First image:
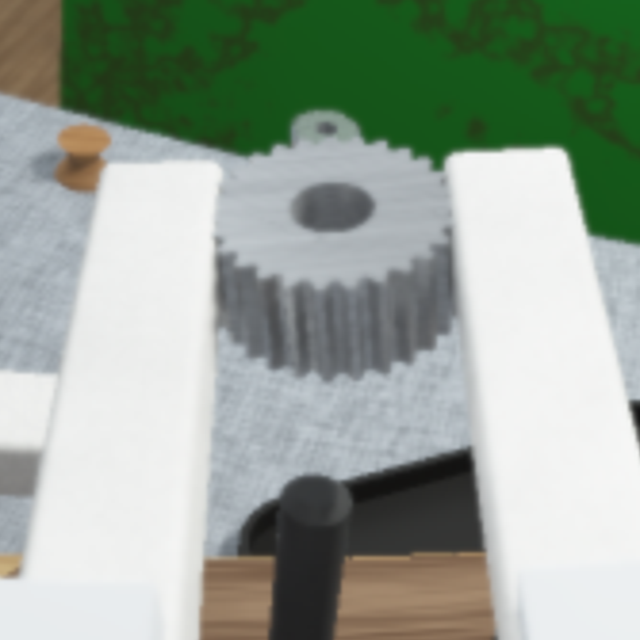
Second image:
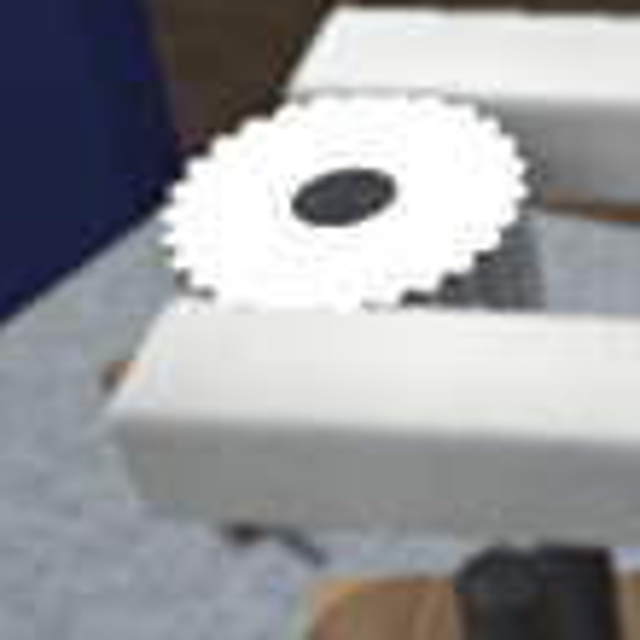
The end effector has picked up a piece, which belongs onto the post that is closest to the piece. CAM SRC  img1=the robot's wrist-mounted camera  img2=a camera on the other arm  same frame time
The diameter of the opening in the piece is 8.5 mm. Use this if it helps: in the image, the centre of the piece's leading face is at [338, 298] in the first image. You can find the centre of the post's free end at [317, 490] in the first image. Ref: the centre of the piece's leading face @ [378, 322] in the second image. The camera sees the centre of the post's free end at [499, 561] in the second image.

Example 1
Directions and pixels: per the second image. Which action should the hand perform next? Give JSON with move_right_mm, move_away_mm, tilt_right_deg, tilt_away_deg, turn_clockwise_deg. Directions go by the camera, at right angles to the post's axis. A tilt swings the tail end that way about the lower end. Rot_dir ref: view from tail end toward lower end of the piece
{"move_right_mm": 5.9, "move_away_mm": -3.0, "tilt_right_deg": 3, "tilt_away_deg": 8, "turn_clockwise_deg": 0}
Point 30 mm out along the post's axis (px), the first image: [341, 284]
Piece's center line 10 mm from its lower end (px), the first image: [333, 223]
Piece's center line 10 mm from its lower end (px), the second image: [350, 218]
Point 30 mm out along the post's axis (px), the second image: [446, 247]
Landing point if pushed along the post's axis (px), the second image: [424, 553]
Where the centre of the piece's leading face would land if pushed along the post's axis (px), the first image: [321, 449]
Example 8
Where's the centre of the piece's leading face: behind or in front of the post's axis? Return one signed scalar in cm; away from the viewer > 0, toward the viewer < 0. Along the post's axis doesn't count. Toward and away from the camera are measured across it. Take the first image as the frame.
0.66
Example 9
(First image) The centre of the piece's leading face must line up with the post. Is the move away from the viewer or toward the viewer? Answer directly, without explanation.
Toward
